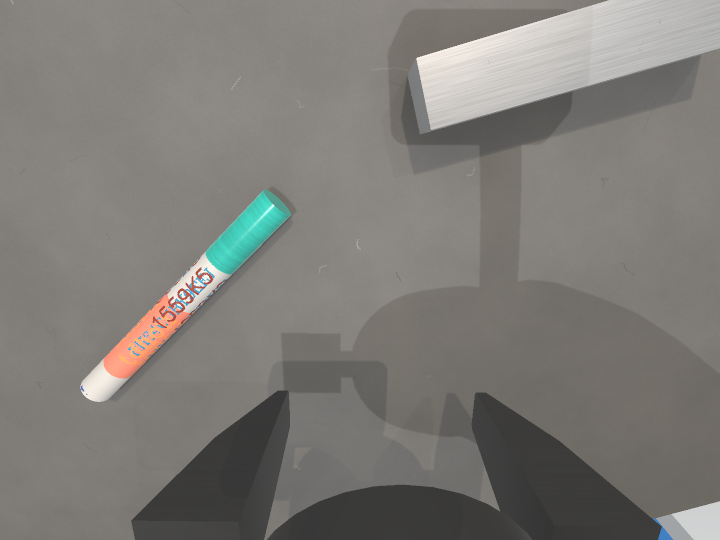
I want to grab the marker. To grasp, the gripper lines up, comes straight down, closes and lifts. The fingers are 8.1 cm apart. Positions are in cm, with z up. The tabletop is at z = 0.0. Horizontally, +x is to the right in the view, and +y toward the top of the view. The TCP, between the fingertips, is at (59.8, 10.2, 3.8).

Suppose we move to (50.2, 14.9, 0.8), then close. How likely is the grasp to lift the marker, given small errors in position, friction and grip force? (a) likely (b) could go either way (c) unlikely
b

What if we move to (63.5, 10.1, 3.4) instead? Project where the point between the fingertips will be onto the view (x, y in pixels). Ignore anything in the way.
(463, 405)

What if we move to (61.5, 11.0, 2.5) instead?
(418, 376)
